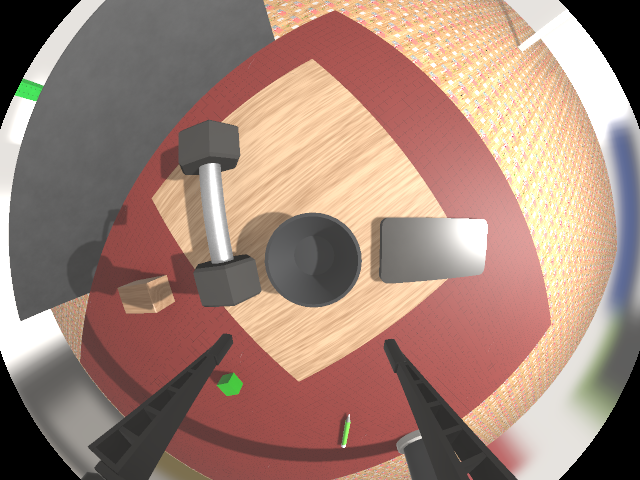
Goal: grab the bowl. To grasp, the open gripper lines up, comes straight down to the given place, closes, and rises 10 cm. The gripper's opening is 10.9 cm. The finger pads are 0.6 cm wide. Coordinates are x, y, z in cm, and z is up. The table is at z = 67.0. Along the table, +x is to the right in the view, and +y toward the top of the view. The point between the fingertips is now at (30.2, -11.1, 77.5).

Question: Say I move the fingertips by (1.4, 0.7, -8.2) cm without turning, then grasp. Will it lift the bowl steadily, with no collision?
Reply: No
